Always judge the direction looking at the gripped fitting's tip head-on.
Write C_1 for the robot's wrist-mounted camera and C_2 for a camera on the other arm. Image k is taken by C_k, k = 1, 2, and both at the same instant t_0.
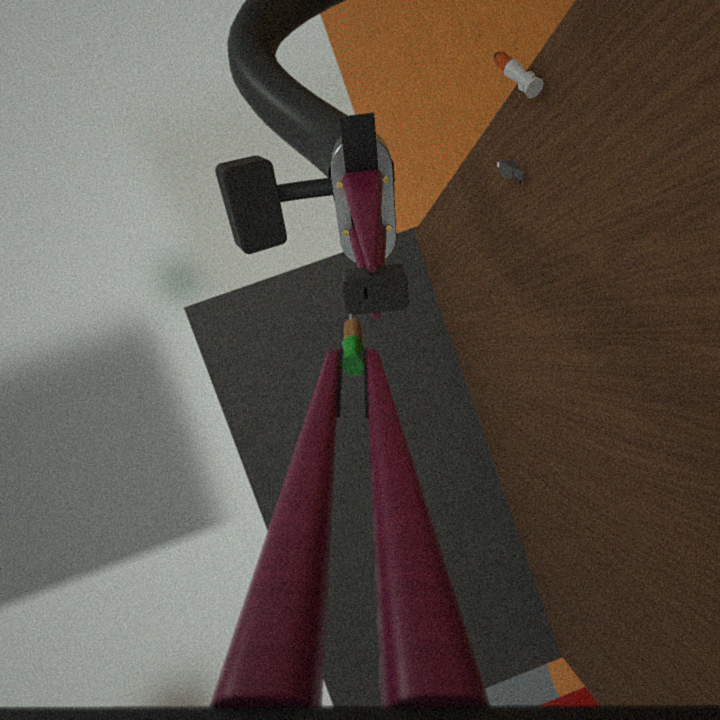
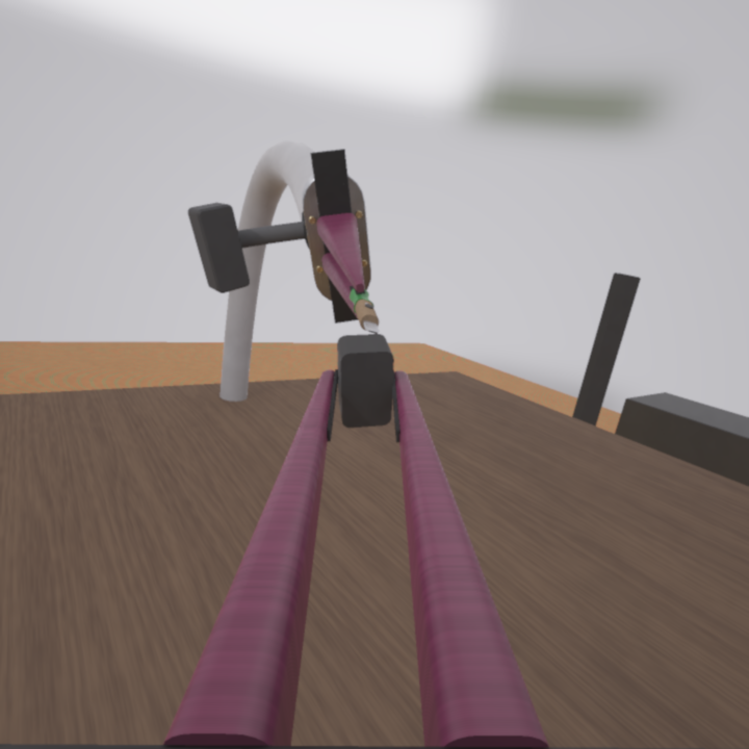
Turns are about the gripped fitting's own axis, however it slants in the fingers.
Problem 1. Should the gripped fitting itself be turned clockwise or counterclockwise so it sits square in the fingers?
Counterclockwise
